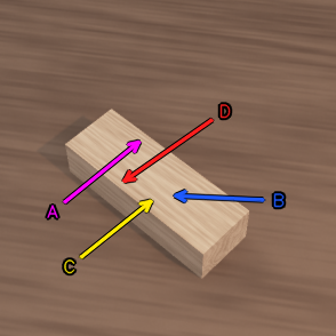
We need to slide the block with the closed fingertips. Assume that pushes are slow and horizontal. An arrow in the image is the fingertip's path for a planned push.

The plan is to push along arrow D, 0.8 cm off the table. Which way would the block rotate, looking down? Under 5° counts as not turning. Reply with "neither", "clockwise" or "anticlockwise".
anticlockwise
